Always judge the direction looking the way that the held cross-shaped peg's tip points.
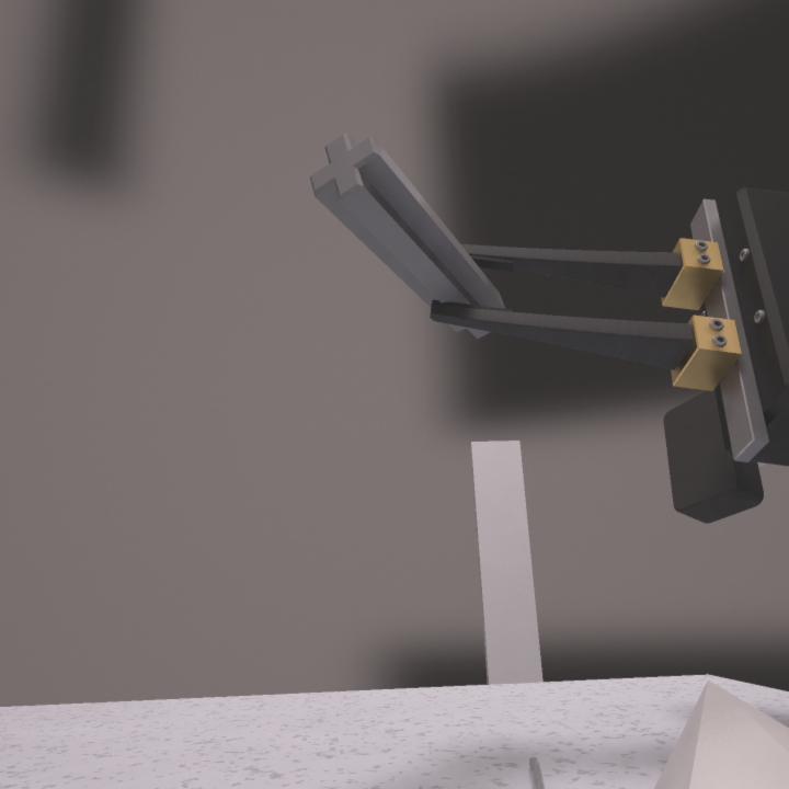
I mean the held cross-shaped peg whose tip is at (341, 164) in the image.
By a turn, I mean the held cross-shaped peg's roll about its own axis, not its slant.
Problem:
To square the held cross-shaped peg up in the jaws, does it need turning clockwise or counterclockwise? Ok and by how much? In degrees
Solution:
16° counterclockwise
